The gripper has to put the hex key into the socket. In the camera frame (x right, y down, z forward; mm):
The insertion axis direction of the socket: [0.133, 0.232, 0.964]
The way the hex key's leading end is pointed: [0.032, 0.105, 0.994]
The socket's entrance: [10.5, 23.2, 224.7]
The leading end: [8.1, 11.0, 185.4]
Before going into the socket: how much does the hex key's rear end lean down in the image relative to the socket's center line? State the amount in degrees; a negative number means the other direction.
8
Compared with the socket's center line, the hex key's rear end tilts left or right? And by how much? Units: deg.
6 degrees right
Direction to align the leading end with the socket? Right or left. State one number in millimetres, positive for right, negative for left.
-3
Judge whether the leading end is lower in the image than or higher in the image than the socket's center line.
higher
